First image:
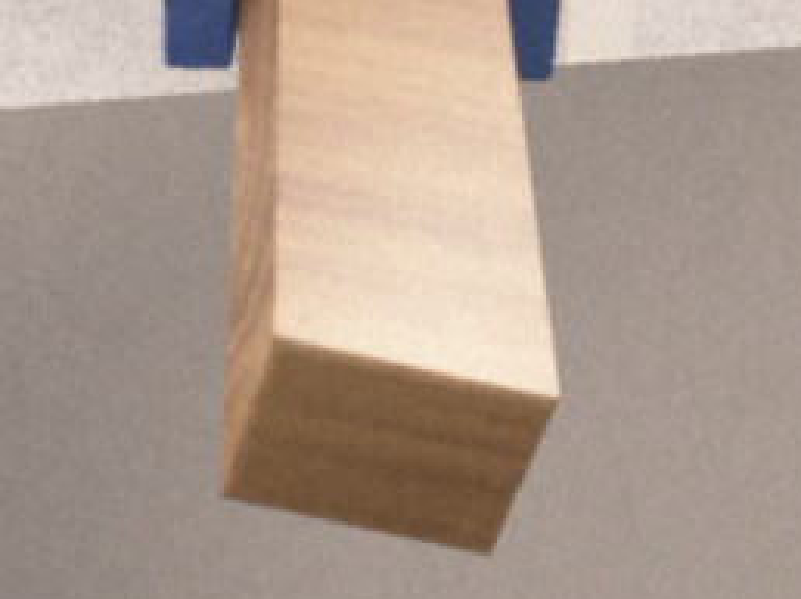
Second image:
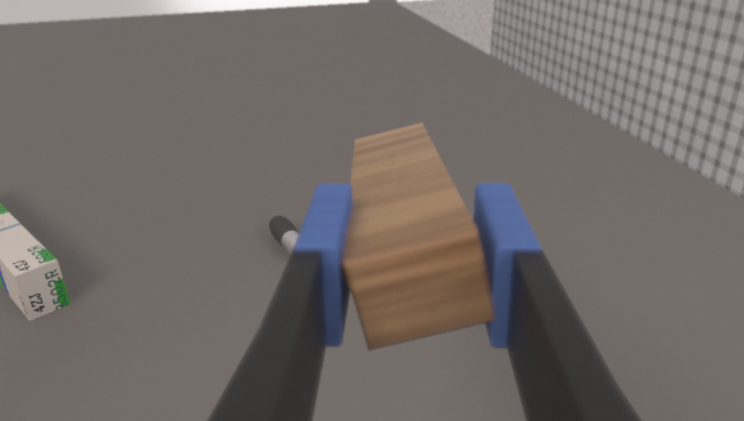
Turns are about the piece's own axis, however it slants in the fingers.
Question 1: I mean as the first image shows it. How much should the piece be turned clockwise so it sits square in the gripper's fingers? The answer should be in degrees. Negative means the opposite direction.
-14
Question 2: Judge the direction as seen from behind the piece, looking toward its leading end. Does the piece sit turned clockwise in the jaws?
No
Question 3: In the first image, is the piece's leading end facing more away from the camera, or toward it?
Toward
